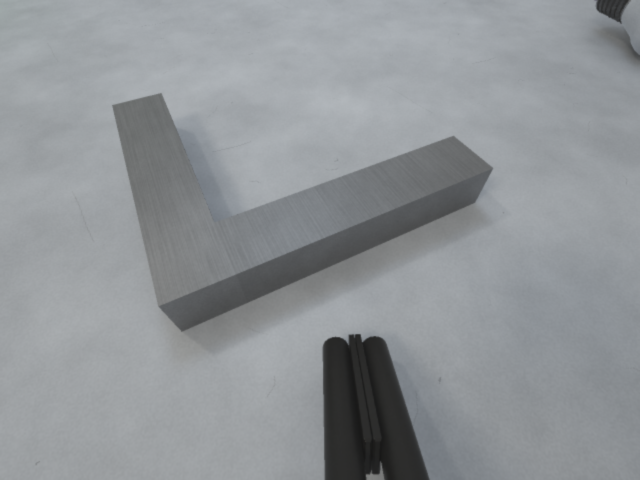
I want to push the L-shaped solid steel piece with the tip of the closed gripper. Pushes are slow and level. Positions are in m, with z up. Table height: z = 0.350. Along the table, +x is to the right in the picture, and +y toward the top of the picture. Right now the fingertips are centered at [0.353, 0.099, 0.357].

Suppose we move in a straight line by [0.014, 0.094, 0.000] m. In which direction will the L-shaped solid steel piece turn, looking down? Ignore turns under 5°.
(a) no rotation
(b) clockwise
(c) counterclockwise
c

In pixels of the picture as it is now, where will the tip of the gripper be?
[371, 155]

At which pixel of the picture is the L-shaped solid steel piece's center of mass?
[256, 199]

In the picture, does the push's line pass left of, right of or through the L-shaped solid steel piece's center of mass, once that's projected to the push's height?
Right of it
